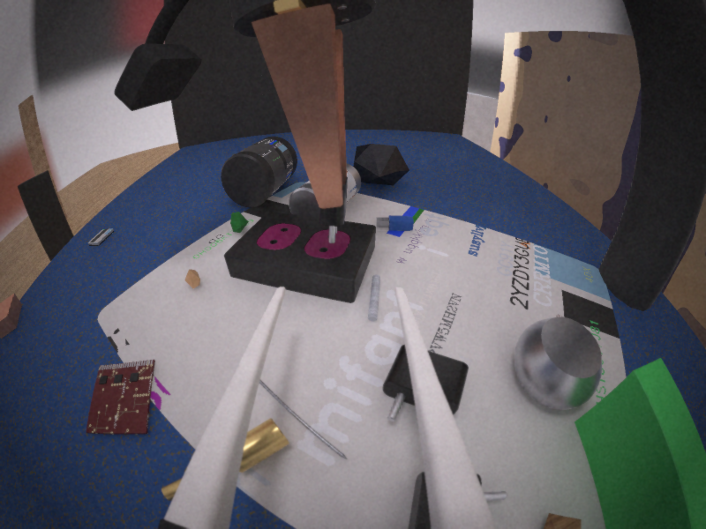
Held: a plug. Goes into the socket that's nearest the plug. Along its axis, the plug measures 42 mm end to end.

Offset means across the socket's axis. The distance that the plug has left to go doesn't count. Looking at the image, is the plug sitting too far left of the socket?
No
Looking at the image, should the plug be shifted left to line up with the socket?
Yes
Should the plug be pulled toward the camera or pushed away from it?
pushed
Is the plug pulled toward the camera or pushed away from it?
pulled
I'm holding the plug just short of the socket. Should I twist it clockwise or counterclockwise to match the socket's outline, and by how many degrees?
Clockwise, 14 degrees.
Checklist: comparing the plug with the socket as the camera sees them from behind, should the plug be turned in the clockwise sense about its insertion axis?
Yes
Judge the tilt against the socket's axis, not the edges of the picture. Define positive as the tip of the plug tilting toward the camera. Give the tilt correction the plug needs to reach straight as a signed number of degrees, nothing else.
-11
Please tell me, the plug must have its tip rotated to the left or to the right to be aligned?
To the right.
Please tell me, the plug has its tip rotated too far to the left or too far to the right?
Too far to the left.
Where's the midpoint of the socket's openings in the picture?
[327, 242]
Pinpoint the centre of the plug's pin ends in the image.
[333, 237]
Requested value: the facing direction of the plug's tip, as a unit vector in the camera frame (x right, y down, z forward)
[-0.05, 0.89, 0.45]
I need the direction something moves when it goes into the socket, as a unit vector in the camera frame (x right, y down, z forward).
[-0.01, 0.79, 0.61]
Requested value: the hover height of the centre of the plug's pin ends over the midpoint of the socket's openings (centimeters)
1.02 cm
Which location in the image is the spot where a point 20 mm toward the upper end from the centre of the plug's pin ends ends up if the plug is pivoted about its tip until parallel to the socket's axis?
[332, 212]
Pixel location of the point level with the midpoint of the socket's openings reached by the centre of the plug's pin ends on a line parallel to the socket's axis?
[333, 249]
